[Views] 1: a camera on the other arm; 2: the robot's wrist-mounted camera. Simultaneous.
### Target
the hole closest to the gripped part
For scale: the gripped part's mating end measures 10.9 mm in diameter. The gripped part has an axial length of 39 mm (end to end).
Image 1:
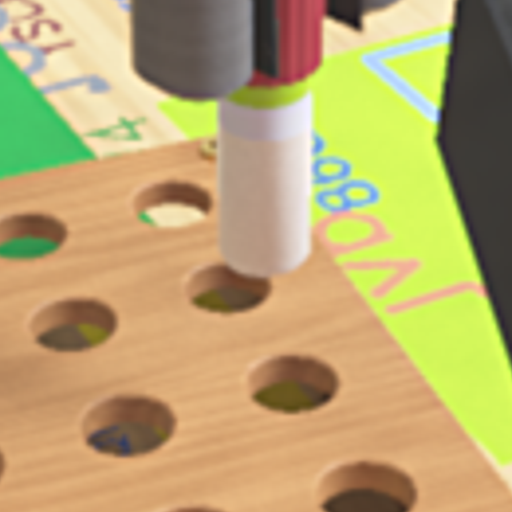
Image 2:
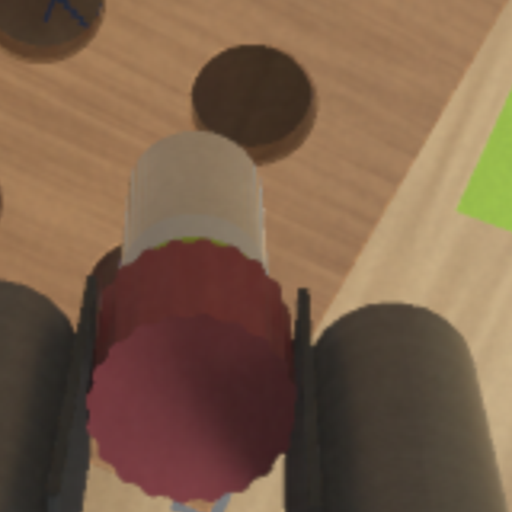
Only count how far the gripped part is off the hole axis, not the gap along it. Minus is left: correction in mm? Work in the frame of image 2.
4.9 mm
